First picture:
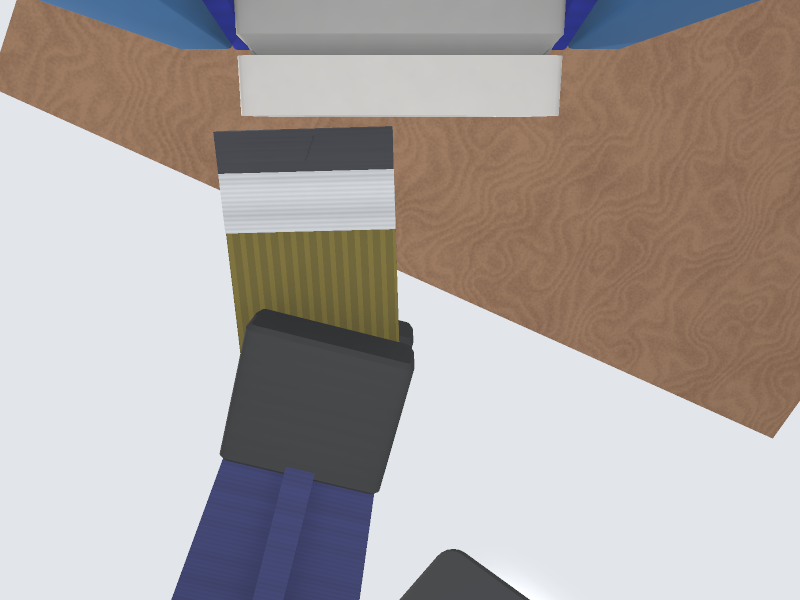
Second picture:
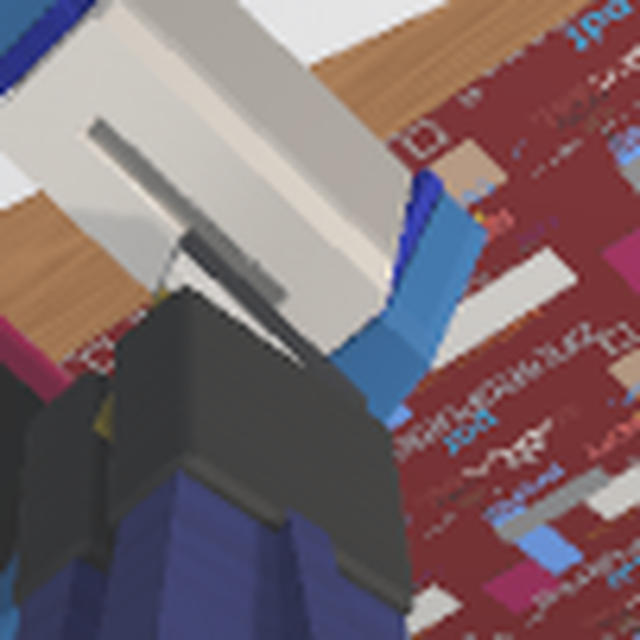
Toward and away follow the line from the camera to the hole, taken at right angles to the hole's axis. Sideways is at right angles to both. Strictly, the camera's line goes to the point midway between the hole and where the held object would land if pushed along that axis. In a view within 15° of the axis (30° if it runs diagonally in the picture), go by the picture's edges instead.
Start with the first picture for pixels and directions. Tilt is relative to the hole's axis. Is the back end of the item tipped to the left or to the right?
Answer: right

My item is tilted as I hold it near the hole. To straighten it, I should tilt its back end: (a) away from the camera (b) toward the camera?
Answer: b

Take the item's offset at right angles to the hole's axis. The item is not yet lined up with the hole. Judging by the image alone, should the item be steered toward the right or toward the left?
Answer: Toward the right

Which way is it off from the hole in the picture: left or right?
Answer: Left

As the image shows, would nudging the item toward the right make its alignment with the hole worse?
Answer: No
